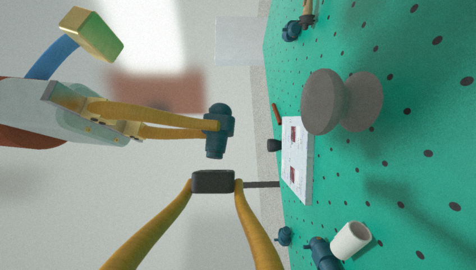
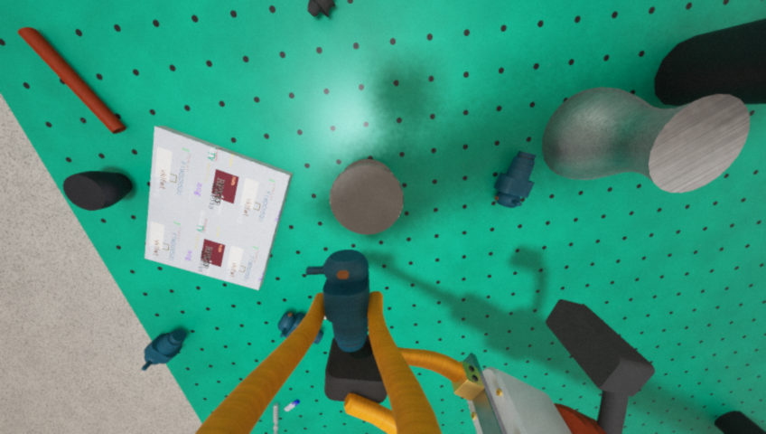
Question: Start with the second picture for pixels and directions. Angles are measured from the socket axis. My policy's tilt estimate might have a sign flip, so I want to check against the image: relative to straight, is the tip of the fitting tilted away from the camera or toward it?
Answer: The tip is tilted toward the camera.
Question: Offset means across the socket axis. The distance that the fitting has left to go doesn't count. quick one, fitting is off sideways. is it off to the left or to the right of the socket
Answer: to the left
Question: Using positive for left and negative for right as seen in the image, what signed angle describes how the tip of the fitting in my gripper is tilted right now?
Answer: -8°
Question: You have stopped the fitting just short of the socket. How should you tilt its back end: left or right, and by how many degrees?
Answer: Right, 8°
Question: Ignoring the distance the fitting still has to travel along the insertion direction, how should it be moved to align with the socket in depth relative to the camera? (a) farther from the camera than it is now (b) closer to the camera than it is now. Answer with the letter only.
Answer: a
